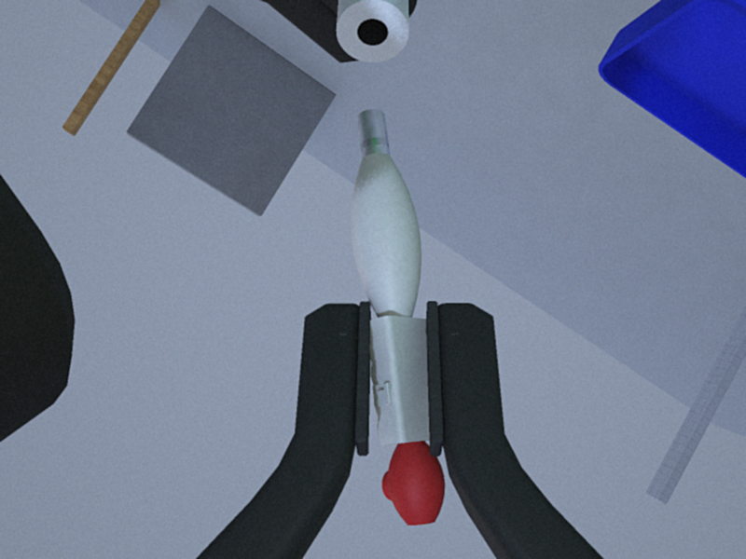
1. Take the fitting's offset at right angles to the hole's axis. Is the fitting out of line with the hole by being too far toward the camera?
No
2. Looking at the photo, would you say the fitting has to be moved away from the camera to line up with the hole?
No
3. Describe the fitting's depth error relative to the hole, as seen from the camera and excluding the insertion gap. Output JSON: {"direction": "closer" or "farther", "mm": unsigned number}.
{"direction": "farther", "mm": 5.4}
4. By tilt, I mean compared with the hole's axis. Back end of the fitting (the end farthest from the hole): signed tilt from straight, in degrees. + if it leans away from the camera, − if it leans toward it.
20°
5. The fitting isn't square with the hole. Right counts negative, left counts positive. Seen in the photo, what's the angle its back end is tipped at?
-8°
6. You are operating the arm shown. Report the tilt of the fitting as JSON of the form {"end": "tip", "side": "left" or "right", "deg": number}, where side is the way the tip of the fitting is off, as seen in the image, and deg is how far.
{"end": "tip", "side": "left", "deg": 8}
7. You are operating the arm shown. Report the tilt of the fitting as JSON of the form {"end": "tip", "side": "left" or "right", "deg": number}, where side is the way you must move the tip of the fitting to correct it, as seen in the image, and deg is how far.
{"end": "tip", "side": "right", "deg": 8}
